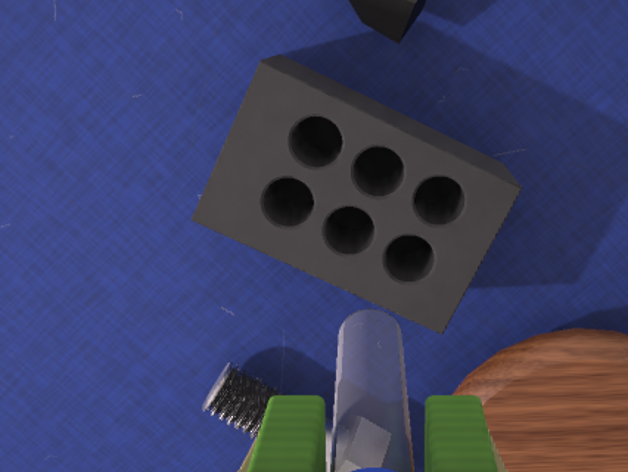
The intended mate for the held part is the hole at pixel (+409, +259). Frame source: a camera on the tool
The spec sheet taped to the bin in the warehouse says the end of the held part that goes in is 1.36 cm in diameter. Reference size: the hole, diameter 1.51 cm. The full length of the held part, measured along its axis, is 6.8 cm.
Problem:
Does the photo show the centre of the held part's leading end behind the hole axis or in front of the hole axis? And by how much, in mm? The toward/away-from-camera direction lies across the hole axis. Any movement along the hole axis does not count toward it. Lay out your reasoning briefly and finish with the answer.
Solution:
Leading end at (370,334), hole at (409,259)
Gap along the axis ≈ 67.6 mm
Pushed straight in, it lands at (375,244)
Its miss has a component of 15.2 px toward the viewer
Scale that way ≈ 3.14 px/mm
Offset = 15.2 / 3.14 = 4.8 mm
So: in front, 4.8 mm
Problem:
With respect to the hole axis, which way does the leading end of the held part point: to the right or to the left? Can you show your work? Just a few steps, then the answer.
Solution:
Leading end at (370,334)
30 mm back along its center line: (371,418)
If it were straight, that would be at (366,402)
The difference has a component of 4.5 px to the right
At about 5.6 px/mm, that's 4.5 / 5.6 = 0.8 mm
Its tail end leans asin(0.8 / 30) = 2° that way, so its leading end points to the left
So: left
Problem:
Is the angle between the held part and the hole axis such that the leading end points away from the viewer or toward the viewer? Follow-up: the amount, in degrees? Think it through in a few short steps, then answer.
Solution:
Leading end at (370,334)
30 mm back along its center line: (371,418)
If it were straight, that would be at (366,402)
The difference has a component of 16.7 px away from the viewer
At about 5.05 px/mm, that's 16.7 / 5.05 = 3.3 mm
Its tail end leans asin(3.3 / 30) = 6° that way, so its leading end points toward the viewer
So: toward, 6°
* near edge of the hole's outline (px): (409,235)
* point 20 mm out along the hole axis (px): (411,281)
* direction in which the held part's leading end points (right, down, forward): [-0.03, -0.36, 0.93]
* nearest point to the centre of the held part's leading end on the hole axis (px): (418,354)
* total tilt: 7°
